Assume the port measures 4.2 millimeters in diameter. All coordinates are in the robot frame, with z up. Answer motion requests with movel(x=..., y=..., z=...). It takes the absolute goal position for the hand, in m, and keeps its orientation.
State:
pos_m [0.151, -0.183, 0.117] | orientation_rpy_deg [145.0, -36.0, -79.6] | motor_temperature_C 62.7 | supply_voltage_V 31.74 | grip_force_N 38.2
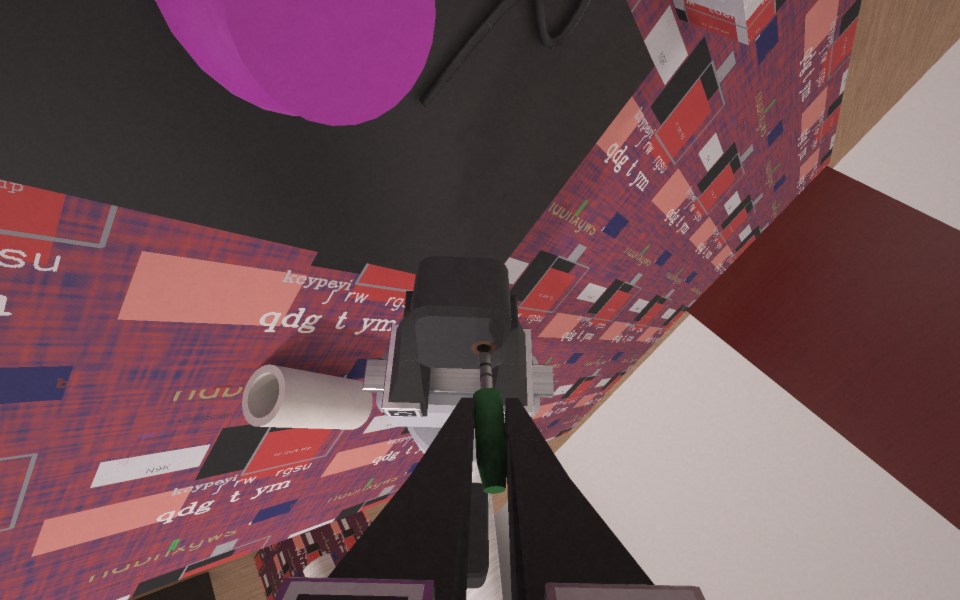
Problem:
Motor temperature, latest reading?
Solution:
62.7 C
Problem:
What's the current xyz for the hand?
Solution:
[0.151, -0.183, 0.117]
